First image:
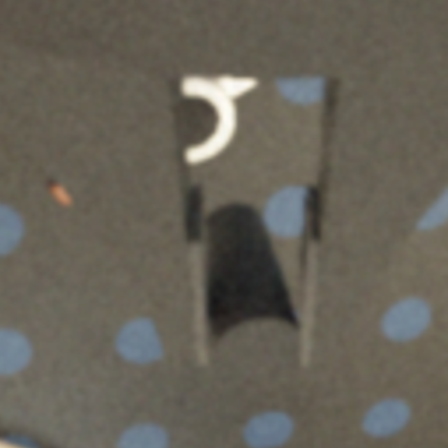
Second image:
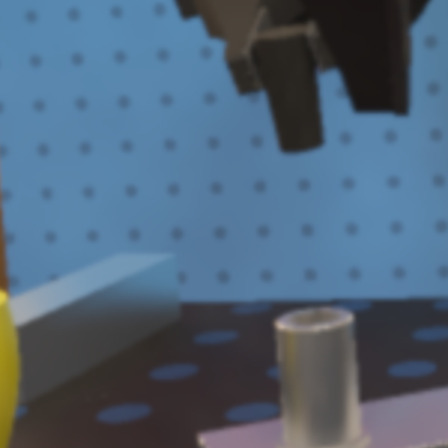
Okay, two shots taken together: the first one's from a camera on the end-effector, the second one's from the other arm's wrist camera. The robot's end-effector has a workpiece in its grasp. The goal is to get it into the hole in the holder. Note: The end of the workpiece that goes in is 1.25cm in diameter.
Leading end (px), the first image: x=233, y=228
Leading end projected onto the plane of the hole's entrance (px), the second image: x=314, y=318
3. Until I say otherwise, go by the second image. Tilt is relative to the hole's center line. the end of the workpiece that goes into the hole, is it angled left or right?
right
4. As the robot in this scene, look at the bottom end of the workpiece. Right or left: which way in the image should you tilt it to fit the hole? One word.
left
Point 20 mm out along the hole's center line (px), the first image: x=209, y=168
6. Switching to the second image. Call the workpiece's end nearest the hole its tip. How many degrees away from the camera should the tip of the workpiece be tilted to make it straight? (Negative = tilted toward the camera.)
-8°
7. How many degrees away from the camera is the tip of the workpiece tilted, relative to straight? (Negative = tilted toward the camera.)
8°
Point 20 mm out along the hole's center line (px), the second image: x=308, y=235
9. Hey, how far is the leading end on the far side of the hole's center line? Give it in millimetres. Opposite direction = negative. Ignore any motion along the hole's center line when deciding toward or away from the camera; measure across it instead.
-0.1
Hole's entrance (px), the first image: x=190, y=122
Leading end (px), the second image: x=302, y=146
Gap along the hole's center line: 41.2 mm
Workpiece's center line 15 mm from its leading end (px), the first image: x=246, y=290
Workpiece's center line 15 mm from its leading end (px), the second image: x=291, y=85
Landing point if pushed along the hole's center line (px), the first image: x=190, y=122
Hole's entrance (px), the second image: x=314, y=317
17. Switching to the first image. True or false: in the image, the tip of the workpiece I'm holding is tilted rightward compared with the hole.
True
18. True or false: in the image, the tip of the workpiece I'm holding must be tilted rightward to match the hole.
False
